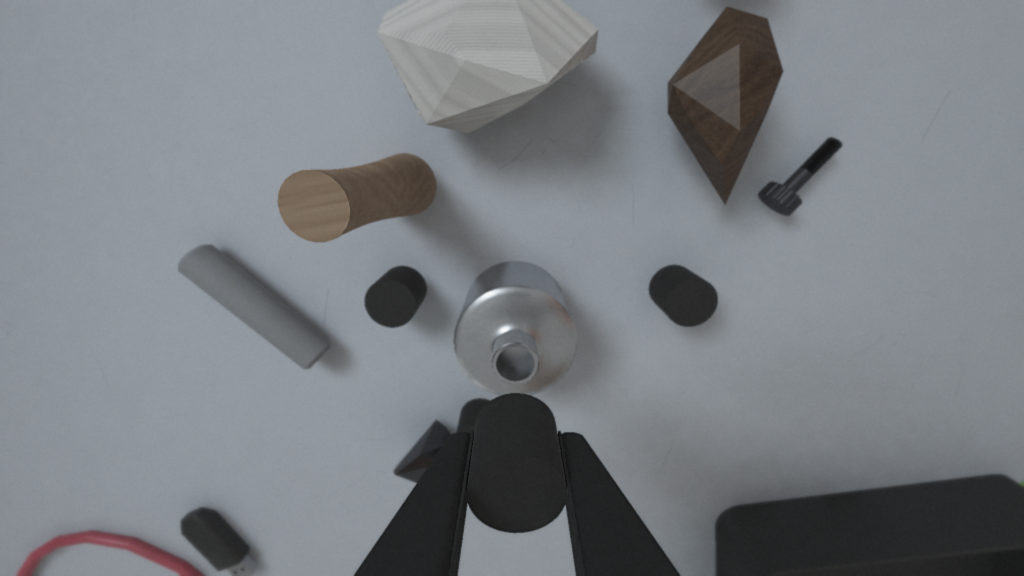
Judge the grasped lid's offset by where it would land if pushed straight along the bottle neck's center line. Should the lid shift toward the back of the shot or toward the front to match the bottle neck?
Toward the back
